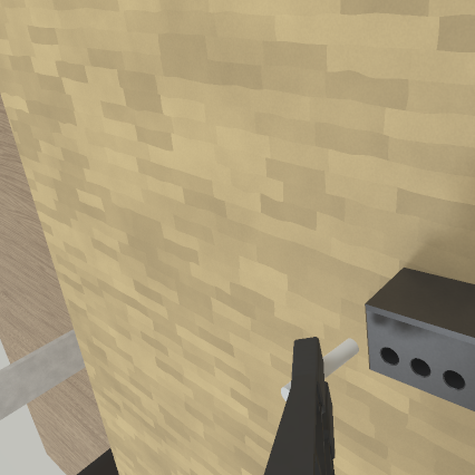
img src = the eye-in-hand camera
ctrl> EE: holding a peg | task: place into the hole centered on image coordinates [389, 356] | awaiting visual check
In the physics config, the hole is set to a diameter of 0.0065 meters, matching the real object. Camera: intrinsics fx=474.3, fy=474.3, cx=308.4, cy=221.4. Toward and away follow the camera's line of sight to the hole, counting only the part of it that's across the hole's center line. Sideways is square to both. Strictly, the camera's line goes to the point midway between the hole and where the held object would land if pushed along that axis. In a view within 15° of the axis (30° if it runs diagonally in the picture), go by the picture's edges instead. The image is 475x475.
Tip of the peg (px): (352, 346)
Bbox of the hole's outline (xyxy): [380, 347, 398, 364]
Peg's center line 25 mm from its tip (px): (296, 389)
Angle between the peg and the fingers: 44°
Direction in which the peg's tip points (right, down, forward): [0.70, -0.32, 0.64]

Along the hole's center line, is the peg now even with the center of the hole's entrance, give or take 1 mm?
No
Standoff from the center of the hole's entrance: 9.9 mm
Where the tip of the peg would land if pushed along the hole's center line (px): (368, 329)
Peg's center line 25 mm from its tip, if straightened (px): (304, 395)

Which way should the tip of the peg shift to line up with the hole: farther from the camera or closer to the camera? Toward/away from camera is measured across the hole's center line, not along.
Farther

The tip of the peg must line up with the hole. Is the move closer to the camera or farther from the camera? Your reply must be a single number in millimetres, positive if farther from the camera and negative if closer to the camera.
2.5

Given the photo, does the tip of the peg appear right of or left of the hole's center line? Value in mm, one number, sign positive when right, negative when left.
-10.8

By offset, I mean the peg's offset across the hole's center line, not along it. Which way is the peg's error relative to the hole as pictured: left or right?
Left
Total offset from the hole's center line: 11.0 mm
